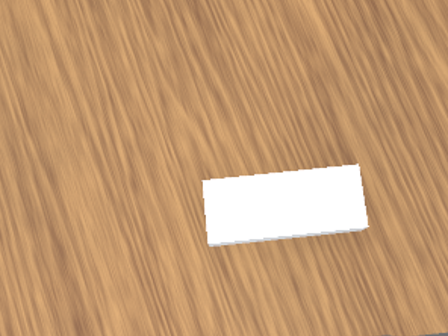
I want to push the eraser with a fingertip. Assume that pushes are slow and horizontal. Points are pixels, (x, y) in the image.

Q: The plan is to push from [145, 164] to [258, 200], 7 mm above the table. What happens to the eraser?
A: It slides along with almost no turn.
